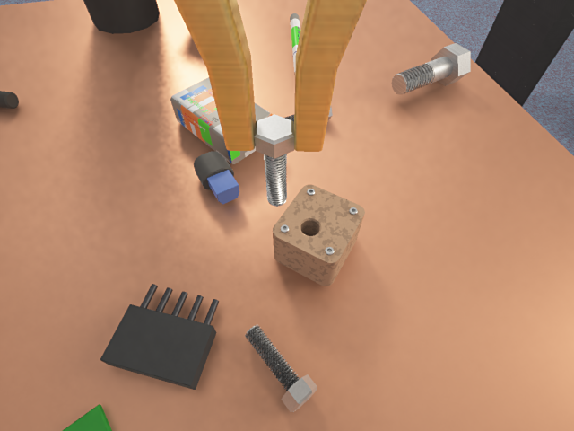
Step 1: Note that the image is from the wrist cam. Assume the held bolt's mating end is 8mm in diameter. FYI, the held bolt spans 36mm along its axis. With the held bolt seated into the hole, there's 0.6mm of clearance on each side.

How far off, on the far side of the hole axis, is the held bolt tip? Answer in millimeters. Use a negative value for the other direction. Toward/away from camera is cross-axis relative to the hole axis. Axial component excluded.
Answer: -6
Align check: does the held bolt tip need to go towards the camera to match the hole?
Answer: no
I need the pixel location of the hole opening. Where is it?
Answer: (310, 227)
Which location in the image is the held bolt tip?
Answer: (277, 199)
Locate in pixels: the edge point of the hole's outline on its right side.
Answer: (320, 227)
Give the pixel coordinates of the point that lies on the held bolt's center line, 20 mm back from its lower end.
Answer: (275, 163)
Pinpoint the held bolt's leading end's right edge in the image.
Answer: (286, 199)
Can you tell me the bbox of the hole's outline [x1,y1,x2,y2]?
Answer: [300, 219, 320, 235]
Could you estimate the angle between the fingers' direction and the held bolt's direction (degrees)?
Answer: 7
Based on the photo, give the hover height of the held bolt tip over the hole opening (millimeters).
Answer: 28
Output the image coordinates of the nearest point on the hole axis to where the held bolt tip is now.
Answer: (314, 188)
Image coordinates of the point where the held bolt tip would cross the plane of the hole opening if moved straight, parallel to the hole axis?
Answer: (278, 237)
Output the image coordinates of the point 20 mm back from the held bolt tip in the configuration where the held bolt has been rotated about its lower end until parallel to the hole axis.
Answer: (275, 163)
